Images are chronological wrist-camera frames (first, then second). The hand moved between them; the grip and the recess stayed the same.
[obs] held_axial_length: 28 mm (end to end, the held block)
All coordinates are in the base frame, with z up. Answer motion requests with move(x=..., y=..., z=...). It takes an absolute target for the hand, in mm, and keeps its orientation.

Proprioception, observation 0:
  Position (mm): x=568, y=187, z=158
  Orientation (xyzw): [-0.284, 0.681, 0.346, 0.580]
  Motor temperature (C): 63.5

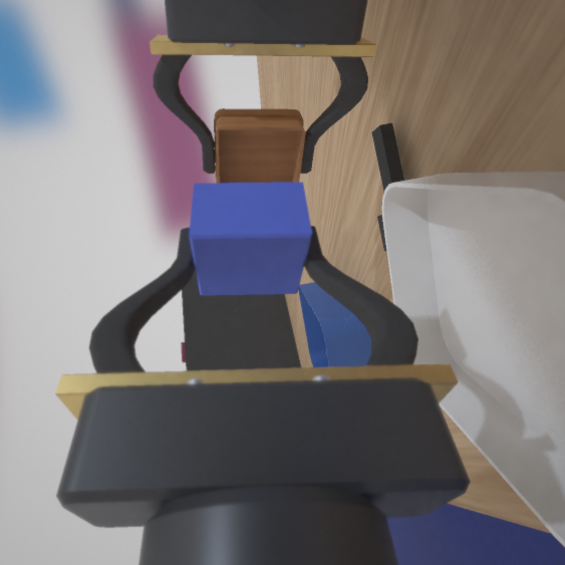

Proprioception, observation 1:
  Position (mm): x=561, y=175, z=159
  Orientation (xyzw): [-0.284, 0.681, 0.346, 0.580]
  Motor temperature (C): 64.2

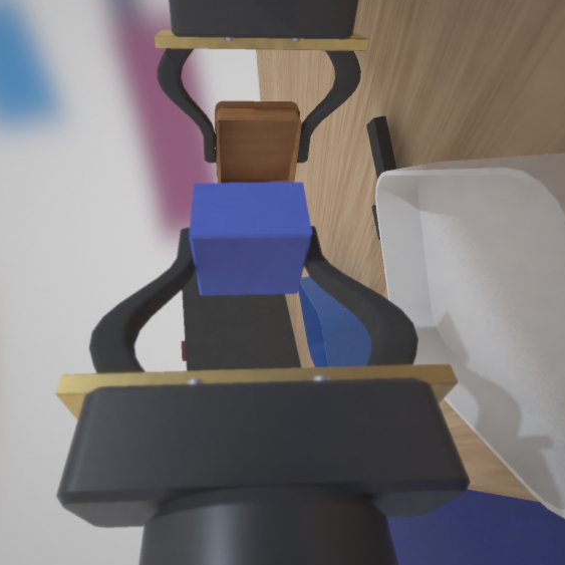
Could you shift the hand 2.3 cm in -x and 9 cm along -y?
move(x=538, y=85, z=159)
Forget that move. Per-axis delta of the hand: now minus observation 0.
x=-7, y=-12, z=1
